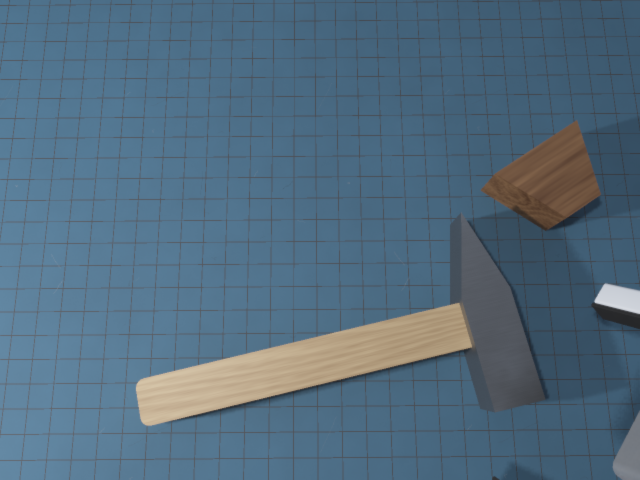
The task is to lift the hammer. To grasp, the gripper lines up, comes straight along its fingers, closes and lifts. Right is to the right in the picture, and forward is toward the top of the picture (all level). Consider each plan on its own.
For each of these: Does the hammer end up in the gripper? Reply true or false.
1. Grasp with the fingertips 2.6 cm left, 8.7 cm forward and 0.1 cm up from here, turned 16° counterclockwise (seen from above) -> false
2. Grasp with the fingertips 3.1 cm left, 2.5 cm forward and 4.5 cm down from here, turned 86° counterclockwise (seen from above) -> false
